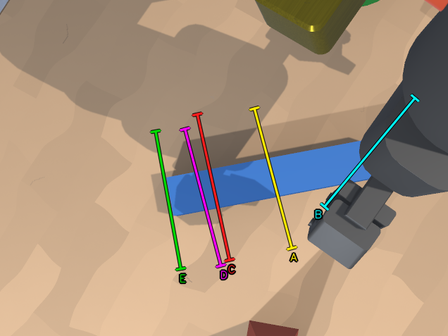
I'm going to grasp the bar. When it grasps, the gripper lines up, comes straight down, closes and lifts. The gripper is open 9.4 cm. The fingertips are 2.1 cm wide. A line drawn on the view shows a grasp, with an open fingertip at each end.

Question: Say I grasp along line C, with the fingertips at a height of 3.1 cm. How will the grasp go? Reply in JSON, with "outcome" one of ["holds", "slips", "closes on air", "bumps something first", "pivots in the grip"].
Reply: {"outcome": "closes on air"}
